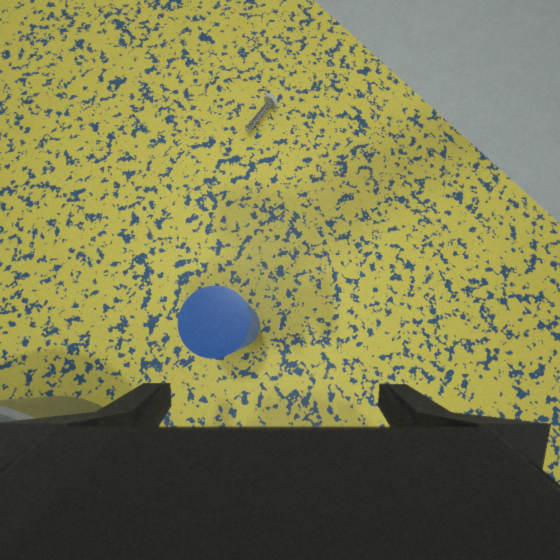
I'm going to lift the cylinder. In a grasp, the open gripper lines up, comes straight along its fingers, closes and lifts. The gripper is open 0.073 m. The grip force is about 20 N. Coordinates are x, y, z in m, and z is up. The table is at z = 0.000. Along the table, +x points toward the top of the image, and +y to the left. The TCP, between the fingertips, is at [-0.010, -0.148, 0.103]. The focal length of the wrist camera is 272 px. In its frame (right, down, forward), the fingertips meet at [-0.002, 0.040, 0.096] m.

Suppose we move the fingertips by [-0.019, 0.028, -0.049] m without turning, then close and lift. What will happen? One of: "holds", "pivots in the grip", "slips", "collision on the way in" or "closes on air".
closes on air
